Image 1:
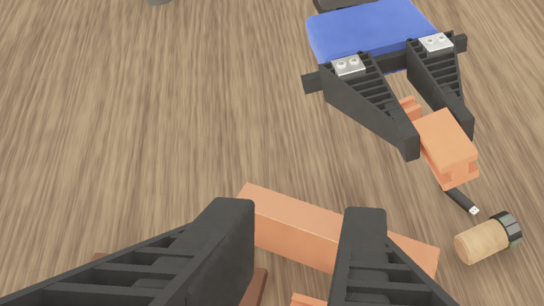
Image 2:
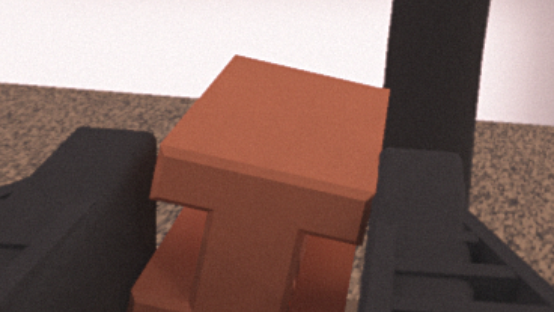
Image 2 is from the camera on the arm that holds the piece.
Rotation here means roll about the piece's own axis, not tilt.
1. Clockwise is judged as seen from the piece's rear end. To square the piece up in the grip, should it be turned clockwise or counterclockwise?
Counterclockwise
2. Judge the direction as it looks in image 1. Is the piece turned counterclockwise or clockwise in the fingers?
Counterclockwise
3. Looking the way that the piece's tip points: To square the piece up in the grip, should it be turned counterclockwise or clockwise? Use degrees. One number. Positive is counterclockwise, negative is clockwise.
9.3
